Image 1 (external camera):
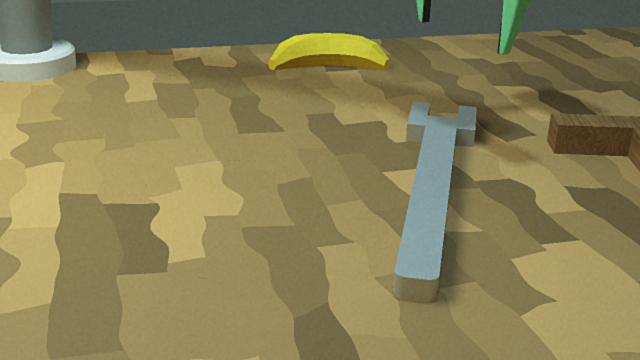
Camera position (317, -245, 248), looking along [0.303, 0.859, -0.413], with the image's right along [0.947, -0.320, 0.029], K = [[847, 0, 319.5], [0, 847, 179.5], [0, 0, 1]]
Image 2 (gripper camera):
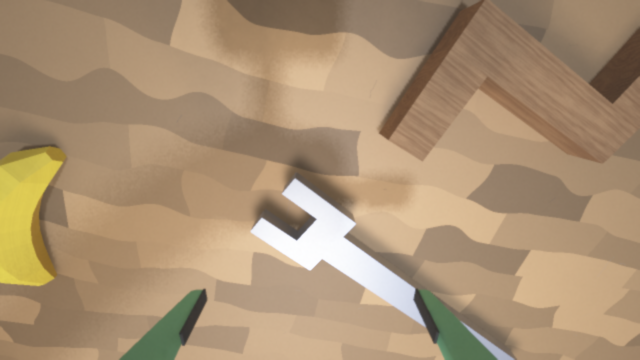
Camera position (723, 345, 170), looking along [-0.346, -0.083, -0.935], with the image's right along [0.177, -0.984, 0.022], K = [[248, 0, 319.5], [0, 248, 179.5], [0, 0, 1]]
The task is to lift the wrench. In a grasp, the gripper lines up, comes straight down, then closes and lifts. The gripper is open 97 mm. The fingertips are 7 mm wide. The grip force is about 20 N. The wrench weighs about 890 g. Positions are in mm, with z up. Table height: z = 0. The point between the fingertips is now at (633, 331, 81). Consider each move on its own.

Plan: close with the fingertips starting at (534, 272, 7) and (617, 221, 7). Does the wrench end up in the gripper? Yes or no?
Yes

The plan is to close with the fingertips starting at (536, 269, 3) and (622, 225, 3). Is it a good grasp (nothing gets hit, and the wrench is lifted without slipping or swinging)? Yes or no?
Yes

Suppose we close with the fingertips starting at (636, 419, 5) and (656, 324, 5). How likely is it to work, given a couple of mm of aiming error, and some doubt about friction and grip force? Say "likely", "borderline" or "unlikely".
unlikely

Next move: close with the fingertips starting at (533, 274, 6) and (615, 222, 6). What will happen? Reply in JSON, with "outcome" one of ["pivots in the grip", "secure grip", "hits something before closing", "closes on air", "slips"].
{"outcome": "secure grip"}

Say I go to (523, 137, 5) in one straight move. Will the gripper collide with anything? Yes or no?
No
